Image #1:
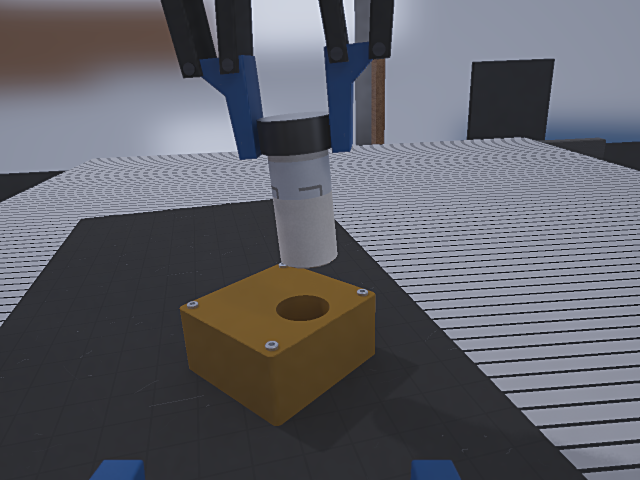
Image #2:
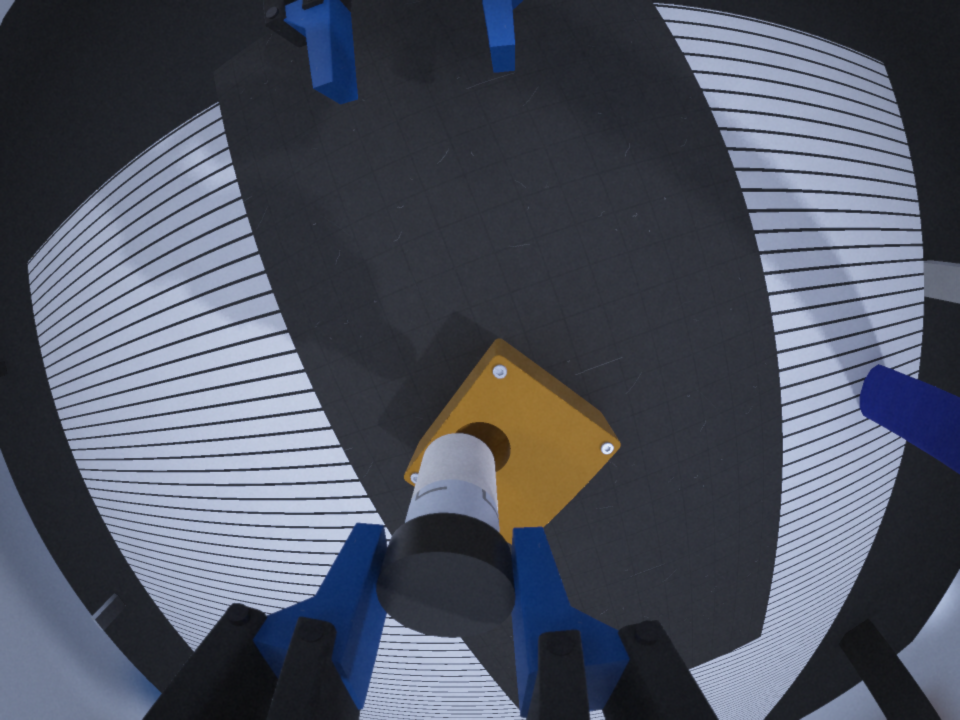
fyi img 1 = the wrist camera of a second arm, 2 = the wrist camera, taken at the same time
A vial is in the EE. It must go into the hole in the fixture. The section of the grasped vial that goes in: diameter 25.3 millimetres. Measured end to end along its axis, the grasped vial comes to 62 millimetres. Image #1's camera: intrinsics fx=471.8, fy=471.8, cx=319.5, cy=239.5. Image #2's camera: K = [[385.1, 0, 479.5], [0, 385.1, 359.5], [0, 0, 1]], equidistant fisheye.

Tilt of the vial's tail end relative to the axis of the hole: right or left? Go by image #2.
right

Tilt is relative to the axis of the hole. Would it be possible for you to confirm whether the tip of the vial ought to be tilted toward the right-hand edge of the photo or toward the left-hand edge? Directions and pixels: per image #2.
It ought to be tilted toward the right-hand edge.

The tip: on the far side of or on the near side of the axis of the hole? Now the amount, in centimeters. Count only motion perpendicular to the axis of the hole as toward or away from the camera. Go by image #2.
0.86 cm to the near side

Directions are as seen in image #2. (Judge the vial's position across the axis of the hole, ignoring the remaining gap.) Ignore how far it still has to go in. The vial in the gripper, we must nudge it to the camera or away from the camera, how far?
Away from the camera, 8.6 mm.
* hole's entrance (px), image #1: [302, 307]
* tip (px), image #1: [309, 258]
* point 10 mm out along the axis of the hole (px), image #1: [301, 289]
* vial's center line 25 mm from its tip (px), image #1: [303, 204]
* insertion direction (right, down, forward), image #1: [0.04, 0.94, 0.35]
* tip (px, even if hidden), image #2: [458, 464]
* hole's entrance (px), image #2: [480, 449]
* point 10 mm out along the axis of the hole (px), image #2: [478, 460]
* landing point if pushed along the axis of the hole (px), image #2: [466, 429]
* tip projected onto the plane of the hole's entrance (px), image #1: [312, 317]
